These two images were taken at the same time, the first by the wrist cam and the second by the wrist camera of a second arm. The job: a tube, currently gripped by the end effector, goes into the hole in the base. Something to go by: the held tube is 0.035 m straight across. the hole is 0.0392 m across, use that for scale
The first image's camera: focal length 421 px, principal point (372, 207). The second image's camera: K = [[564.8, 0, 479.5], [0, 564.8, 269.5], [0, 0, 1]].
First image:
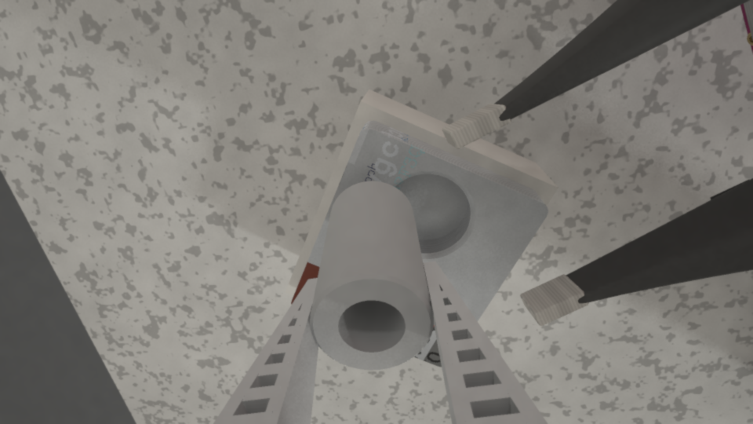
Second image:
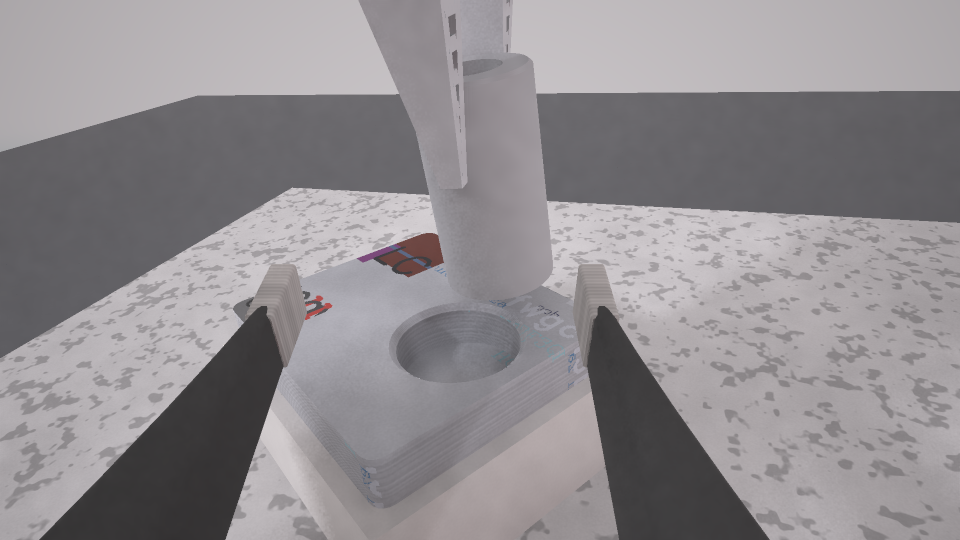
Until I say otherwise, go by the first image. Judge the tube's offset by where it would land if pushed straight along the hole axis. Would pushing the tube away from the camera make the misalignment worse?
No

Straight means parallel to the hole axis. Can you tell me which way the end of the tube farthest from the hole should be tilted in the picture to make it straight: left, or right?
Left

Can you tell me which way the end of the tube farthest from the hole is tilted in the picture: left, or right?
Right

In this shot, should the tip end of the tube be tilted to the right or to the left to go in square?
It should be tilted to the right.

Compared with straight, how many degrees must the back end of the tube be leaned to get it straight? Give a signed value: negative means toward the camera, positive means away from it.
-3°

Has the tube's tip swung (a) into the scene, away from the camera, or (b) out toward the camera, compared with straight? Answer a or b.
b

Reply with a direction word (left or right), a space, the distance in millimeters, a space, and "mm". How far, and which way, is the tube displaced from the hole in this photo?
left 23.3 mm

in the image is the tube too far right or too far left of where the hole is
too far left
